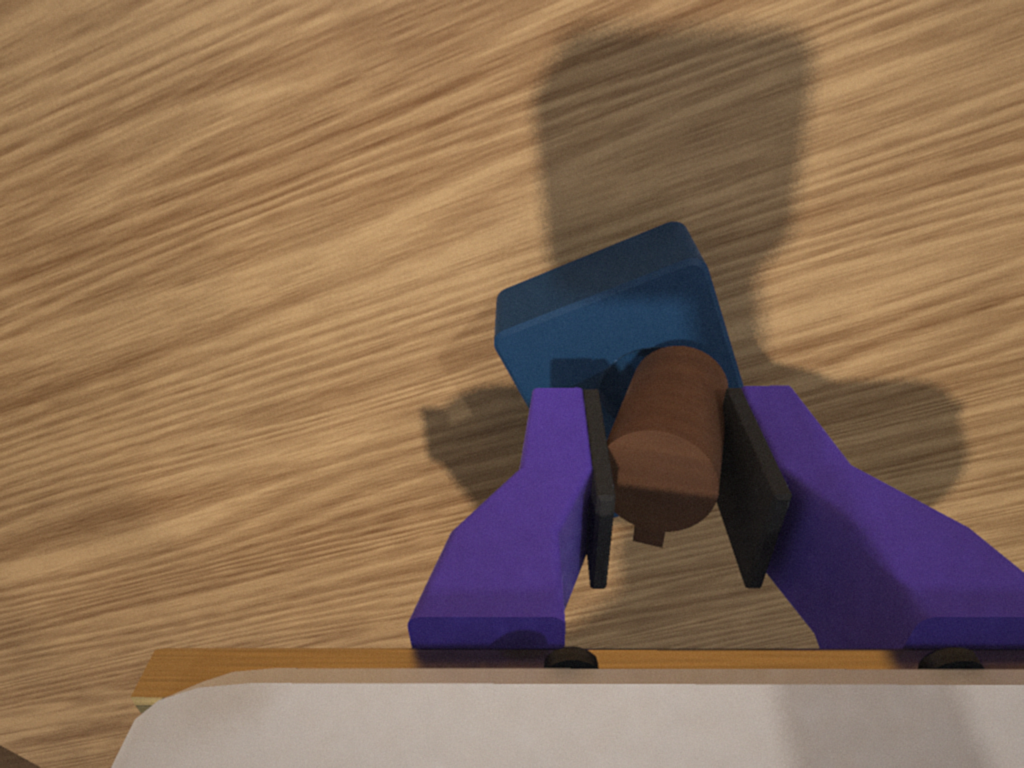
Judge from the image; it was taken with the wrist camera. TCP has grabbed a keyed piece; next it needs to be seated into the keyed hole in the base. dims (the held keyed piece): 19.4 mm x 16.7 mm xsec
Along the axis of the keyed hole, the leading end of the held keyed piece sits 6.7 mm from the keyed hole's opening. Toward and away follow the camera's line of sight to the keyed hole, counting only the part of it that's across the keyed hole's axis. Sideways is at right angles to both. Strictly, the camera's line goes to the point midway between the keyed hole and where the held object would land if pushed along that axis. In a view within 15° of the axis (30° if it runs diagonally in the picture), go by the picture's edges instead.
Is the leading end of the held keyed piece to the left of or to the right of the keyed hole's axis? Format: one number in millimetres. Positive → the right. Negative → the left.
+5.3
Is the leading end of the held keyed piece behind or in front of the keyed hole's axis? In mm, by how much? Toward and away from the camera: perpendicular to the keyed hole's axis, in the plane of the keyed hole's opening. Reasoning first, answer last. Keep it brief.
Tip at (679, 389), keyed hole at (649, 391)
Gap along the axis ≈ 6.7 mm
Pushed straight in, it lands at (671, 367)
Its miss has a component of 17.0 px toward the viewer
Scale that way ≈ 4.14 px/mm
Offset = 17.0 / 4.14 = 4.1 mm
Answer: In front, 4.1 mm
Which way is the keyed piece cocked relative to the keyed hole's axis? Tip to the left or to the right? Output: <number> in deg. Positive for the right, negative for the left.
+14
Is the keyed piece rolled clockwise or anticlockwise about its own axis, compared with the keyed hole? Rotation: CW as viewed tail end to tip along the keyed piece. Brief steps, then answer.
Across its tip, its midline runs from (632, 381) to (727, 396)
Matched to the keyed hole, that would run from (634, 398) to (726, 379)
So it's rolled about 23° clockwise
Answer: Clockwise
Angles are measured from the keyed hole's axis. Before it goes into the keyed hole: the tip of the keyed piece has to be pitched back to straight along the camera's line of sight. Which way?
Toward the lens
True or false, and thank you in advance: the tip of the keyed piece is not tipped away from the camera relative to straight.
False
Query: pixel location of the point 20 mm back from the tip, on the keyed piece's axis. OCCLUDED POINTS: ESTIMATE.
(664, 446)
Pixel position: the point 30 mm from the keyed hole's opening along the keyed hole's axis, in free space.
(681, 509)
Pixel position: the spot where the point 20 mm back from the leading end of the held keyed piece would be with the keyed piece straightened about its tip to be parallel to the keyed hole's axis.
(705, 467)
